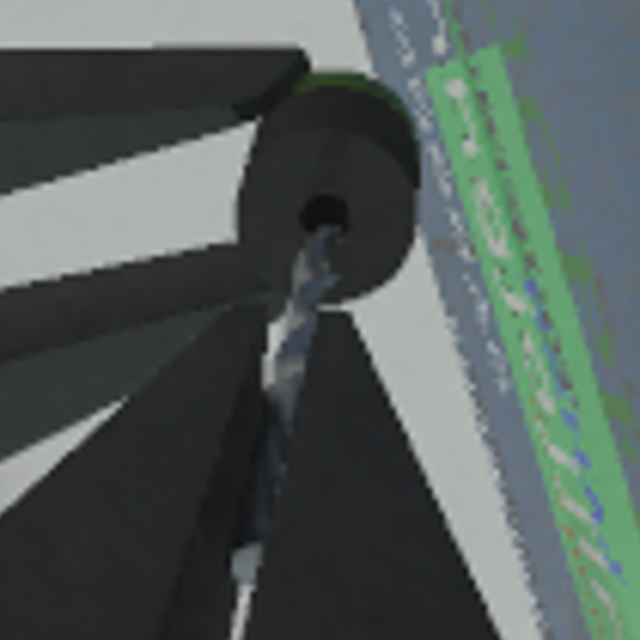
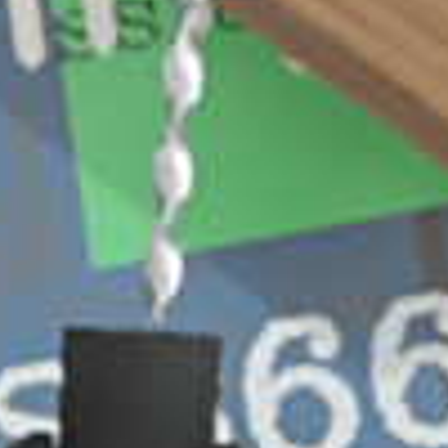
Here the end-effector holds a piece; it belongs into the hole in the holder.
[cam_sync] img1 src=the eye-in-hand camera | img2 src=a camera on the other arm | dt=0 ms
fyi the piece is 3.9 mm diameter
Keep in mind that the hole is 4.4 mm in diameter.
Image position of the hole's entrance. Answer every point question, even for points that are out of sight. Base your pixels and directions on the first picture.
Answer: [326, 217]

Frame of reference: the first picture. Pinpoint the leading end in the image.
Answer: [323, 238]

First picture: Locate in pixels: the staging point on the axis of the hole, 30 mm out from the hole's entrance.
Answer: [309, 334]

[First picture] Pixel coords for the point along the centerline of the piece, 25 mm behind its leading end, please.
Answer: [298, 355]

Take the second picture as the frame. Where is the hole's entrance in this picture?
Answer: [142, 331]

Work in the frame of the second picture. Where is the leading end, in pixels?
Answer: [155, 319]

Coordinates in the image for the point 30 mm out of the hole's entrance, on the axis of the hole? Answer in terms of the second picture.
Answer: [158, 36]

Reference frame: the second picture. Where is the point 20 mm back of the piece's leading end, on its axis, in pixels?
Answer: [176, 122]

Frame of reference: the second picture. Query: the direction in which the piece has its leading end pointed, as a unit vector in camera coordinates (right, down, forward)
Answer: [-0.11, 0.99, 0.11]

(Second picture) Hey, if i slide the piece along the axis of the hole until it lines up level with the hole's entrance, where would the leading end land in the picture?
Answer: [155, 332]

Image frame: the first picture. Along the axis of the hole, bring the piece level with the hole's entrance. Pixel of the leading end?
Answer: [324, 233]

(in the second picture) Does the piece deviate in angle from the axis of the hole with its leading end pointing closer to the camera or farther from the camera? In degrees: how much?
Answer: 3 deg farther

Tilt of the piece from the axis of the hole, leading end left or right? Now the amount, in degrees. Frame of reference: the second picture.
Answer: 3 deg left

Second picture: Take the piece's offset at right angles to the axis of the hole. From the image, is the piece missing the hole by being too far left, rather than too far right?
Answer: No

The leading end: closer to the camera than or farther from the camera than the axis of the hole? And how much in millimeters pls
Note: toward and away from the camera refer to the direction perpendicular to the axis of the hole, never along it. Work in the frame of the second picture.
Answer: 1 mm closer

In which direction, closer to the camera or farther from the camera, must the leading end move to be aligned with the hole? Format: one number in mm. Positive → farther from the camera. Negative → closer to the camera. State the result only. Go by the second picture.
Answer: 1

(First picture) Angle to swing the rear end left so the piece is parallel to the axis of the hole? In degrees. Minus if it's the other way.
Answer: -1
